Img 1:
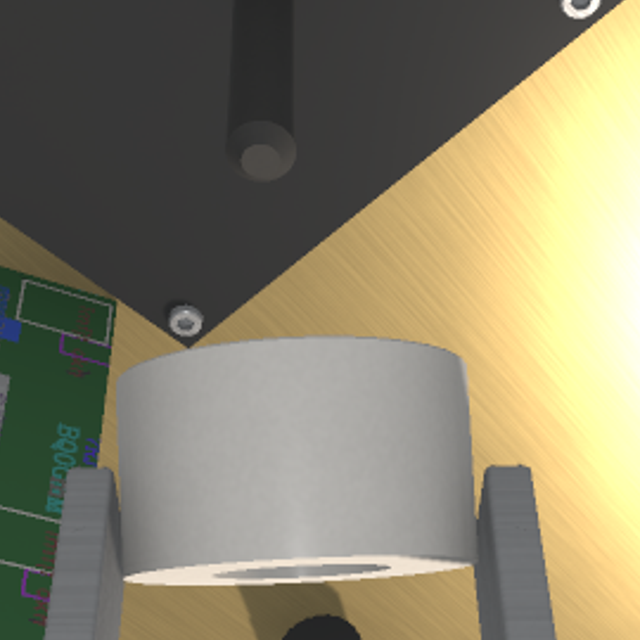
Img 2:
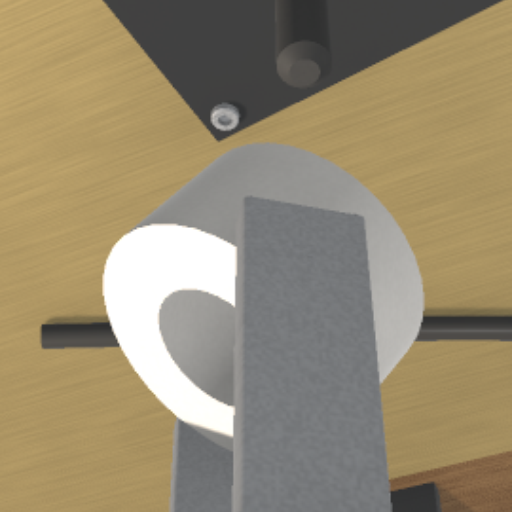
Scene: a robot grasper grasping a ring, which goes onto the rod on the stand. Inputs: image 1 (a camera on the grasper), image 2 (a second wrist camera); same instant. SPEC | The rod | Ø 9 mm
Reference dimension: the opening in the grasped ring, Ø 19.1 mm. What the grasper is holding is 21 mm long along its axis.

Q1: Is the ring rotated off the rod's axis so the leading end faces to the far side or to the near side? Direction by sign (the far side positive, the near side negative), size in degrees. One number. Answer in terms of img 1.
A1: -34
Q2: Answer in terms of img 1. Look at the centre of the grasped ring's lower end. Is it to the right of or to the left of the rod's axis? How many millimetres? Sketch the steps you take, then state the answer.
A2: Leading end at [291, 378], rod at [260, 161]
Gap along the axis ≈ 38.7 mm
Pushed straight on, it lands at [291, 162]
Its miss has a component of 31.0 px right
Scale that way ≈ 7.98 px/mm
Offset = 31.0 / 7.98 = 3.9 mm
Answer: 3.9 mm right
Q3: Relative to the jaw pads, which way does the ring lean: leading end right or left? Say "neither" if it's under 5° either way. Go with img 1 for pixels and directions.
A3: neither
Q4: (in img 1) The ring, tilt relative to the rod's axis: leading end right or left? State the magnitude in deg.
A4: 3° left
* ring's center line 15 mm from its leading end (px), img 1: [298, 516]
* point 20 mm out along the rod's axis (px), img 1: [258, 264]
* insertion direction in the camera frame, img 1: [0.00, -0.78, 0.62]
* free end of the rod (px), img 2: [304, 72]
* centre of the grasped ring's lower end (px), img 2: [304, 263]
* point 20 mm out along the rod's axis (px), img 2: [308, 155]
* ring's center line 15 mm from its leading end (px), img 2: [243, 324]
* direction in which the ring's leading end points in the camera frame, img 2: [0.56, -0.59, 0.58]
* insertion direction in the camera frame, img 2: [0.00, -0.78, 0.62]
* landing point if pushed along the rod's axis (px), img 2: [296, 91]
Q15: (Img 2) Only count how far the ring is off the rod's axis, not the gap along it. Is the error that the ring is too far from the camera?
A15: Yes
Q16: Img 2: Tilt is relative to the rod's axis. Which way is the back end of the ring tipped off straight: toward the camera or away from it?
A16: The back end is tipped toward the camera.
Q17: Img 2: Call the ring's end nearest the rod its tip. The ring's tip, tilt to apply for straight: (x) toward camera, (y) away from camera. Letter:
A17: x
